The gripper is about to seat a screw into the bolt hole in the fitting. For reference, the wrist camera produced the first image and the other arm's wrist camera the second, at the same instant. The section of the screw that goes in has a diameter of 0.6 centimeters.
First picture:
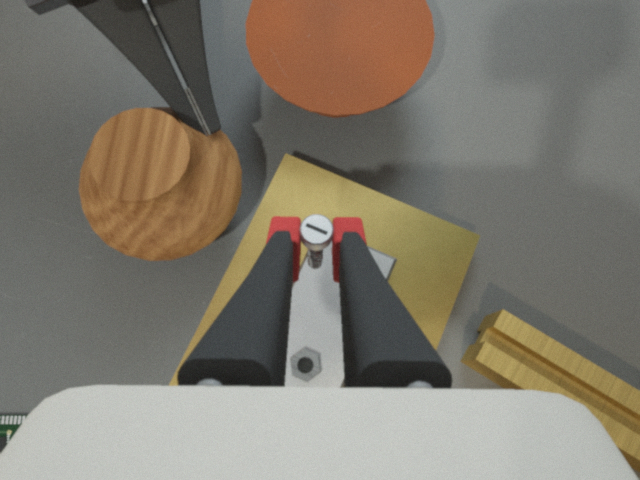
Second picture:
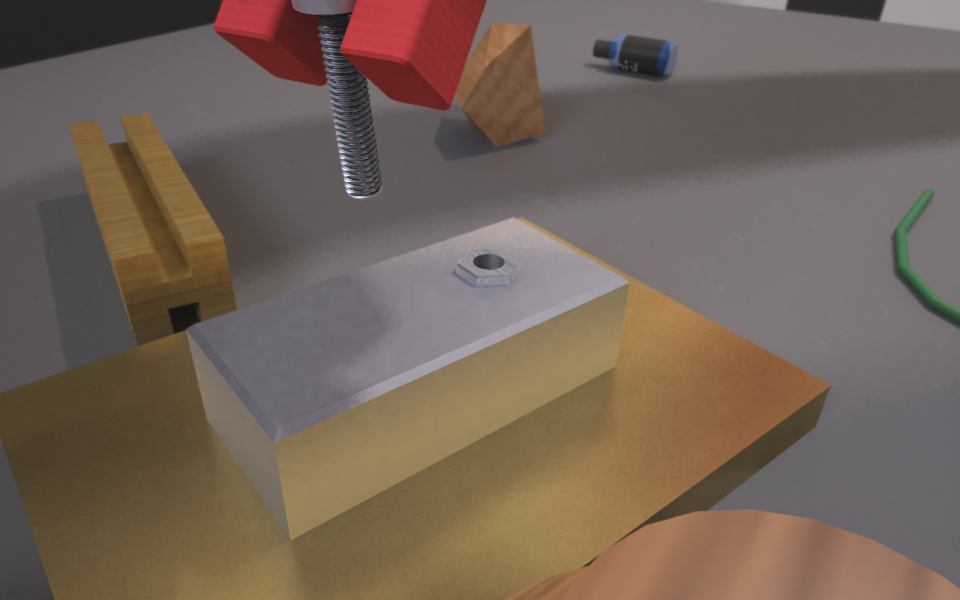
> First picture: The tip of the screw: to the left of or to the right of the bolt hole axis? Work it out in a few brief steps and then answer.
Tip at (314, 262), bolt hole at (305, 365)
Gap along the axis ≈ 30.7 mm
Pushed straight in, it lands at (314, 277)
Its miss has a component of 9.3 px right
Scale that way ≈ 2.26 px/mm
Offset = 9.3 / 2.26 = 4.1 mm
Answer: Right
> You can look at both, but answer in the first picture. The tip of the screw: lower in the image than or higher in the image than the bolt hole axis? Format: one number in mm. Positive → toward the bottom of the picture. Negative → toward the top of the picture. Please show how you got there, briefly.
Tip at (314, 262), bolt hole at (305, 365)
Gap along the axis ≈ 30.7 mm
Pushed straight in, it lands at (314, 277)
Its miss has a component of 87.9 px toward the top of the picture
Scale that way ≈ 2.27 px/mm
Offset = 87.9 / 2.27 = 38.7 mm
Answer: -38.7
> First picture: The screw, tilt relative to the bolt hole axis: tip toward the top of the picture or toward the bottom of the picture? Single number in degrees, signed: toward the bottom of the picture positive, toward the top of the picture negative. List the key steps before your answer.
Tip at (314, 262)
30 mm back along its center line: (316, 233)
If it were straight, that would be at (315, 243)
The difference has a component of 9.6 px toward the top of the picture
At about 2.83 px/mm, that's 9.6 / 2.83 = 3.4 mm
Its top leans asin(3.4 / 30) = 7° that way, so its tip points toward the bottom of the picture
Answer: 7
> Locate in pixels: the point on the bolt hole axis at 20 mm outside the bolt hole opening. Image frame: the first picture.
(304, 363)
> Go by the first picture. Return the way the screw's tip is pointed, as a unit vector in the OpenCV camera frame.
[-0.02, 0.36, 0.93]
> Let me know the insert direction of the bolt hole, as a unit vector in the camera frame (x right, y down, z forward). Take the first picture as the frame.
[0.00, 0.25, 0.97]
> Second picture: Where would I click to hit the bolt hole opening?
(488, 261)
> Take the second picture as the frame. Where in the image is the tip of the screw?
(364, 190)
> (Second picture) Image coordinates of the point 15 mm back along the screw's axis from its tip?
(350, 101)
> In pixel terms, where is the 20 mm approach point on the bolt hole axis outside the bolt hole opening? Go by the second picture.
(492, 177)
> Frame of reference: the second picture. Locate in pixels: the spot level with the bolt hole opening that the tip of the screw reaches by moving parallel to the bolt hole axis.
(374, 345)
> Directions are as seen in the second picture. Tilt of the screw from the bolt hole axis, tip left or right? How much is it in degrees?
4° right
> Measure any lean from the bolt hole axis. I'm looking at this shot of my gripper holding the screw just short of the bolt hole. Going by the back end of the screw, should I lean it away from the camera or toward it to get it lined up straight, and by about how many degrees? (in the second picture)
Away from the camera, 5°
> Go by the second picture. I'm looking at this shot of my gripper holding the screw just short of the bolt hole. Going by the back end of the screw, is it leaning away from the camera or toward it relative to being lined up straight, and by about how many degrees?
Toward the camera, 5°
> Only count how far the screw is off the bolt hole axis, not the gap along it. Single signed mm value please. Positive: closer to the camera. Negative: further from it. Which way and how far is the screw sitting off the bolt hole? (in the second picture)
31.3
